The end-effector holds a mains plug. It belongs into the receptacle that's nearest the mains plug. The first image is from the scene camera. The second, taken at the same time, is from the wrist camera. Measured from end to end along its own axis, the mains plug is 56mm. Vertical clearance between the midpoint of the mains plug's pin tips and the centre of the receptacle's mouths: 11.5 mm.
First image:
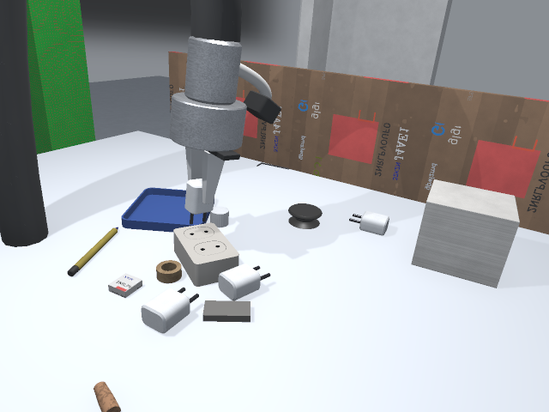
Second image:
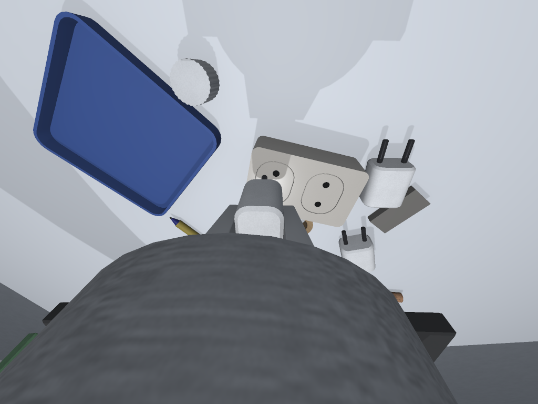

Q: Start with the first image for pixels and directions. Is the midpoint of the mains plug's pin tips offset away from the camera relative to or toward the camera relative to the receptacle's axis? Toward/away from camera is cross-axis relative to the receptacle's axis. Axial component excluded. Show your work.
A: The first image: leading end at (197, 222), receptacle at (199, 232)
The second image: leading end at (264, 189), receptacle at (273, 184)
Let g be the gap along the axis, d the offset away from the first image's camera, and s the offset to the right in the first image
s ≈ -1.8 mm
In the first image it looks 12.9 mm out along the axis: 0.88 g + 0.48 d = 12.9
In the second image it looks -6.1 mm across the axis (right is positive): -0.9 d + 0.43 s = -6.1
Solving: g = 11.4 mm, d = 5.9 mm
Final answer: away

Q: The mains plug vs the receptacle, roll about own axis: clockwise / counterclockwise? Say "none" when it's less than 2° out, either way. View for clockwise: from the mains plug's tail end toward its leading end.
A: counterclockwise

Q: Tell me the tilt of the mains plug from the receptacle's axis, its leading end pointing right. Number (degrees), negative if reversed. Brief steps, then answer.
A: Leading end at (197, 222)
50 mm back along its center line: (201, 186)
If it were straight, that would be at (197, 186)
The difference has a component of 3.8 px right
At about 0.82 px/mm, that's 3.8 / 0.82 = 4.6 mm
Its tail end leans asin(4.6 / 50) = 5° that way, so its leading end points left
Final answer: -5

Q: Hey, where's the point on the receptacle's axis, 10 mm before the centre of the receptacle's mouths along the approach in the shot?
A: (199, 225)

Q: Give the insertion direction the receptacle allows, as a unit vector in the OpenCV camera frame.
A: [-0.07, 0.91, 0.41]

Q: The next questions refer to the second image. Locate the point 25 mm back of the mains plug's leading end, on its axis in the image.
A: (262, 205)

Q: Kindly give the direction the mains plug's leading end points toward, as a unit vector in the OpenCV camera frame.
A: [0.03, -0.48, 0.88]

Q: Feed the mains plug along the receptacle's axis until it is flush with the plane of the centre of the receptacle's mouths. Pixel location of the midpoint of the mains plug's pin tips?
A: (265, 182)

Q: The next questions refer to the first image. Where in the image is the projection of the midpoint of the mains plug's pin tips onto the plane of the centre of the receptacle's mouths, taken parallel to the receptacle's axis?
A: (197, 230)
